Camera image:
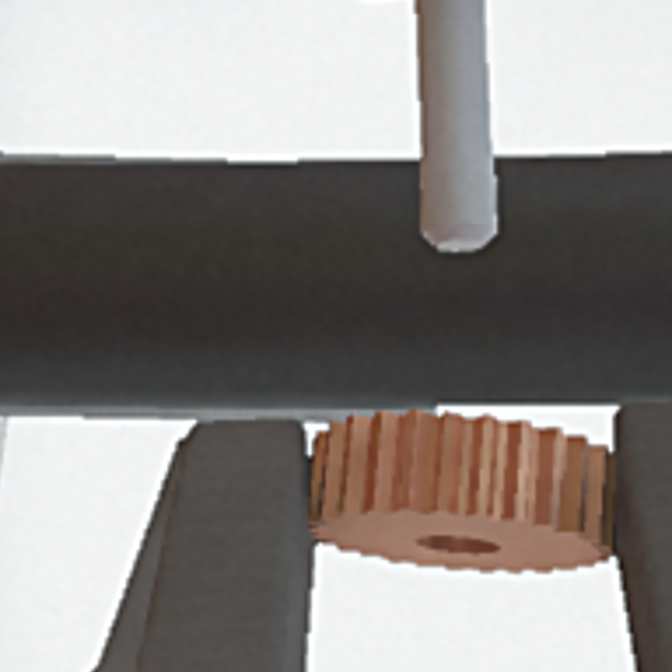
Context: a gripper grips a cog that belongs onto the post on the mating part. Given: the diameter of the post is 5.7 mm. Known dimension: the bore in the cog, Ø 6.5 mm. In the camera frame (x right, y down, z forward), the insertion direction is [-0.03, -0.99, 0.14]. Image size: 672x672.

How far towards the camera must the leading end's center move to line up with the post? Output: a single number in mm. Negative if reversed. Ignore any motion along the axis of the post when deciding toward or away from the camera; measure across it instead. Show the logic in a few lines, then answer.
Leading end at (465, 452), post at (460, 245)
Gap along the axis ≈ 15.8 mm
Pushed straight on, it lands at (456, 251)
Its miss has a component of 5.5 px further from the camera
Scale that way ≈ 3.1 px/mm
Offset = 5.5 / 3.1 = 1.8 mm
Answer: 1.8

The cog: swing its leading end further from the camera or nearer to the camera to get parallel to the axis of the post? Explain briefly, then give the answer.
If it were straight, the cog would be seen about 83° from end-on
It's seen about 76° from end-on
Its tail end leans 83 - 76 = 7° nearer to the camera, so its leading end points further from the camera
Answer: Nearer

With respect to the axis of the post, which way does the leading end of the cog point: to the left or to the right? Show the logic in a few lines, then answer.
Leading end at (465, 452)
10 mm back along its center line: (454, 581)
If it were straight, that would be at (470, 583)
The difference has a component of 15.8 px to the left
At about 13.33 px/mm, that's 15.8 / 13.33 = 1.2 mm
Its tail end leans asin(1.2 / 10) = 7° that way, so its leading end points to the right
Answer: Right

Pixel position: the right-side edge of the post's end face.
(484, 244)
